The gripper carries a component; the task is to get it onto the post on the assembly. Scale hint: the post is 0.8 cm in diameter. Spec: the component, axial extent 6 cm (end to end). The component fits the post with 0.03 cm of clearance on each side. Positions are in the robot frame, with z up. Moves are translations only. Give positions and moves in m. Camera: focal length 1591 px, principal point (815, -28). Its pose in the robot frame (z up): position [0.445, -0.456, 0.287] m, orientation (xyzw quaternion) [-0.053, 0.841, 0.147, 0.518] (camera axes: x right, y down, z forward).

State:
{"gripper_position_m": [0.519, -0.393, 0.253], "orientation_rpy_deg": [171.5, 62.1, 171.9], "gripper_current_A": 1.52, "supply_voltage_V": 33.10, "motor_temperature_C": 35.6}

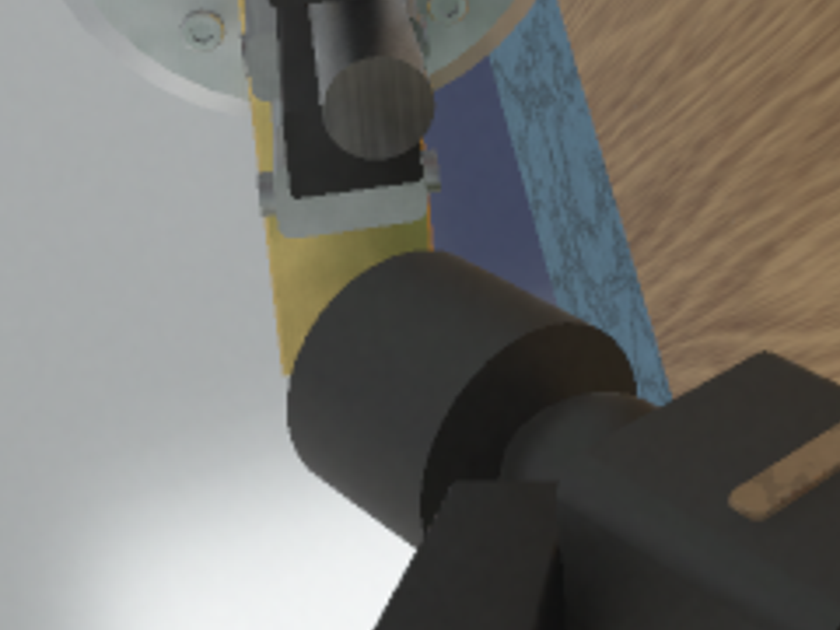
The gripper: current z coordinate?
0.253 m
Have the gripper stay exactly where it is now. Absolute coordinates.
[0.519, -0.393, 0.253]
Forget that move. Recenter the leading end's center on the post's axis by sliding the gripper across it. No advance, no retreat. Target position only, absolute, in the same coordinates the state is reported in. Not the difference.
[0.519, -0.411, 0.251]
